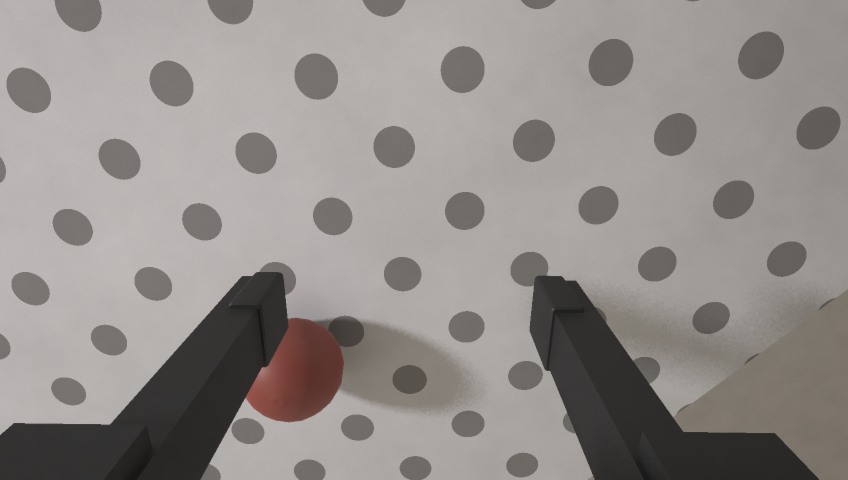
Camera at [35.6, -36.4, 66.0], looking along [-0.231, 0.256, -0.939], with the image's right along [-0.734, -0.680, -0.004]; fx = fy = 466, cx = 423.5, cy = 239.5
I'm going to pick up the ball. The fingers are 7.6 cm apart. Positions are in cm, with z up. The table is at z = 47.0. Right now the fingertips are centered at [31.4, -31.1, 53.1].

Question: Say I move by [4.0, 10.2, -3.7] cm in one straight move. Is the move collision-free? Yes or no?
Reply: No

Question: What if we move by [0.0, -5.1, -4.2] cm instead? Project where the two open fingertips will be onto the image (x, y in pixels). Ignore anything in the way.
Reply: [401, 157] and [608, 160]

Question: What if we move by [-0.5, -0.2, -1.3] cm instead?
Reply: [314, 288] and [538, 291]

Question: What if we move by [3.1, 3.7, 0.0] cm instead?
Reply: [136, 316] and [377, 319]

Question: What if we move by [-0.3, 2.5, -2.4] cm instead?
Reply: [271, 319] and [475, 322]

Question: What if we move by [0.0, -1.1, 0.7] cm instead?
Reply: [302, 287] and [563, 291]

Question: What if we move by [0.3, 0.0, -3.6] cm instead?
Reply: [305, 251] and [505, 254]

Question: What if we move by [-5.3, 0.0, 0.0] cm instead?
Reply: [412, 396] and [638, 399]
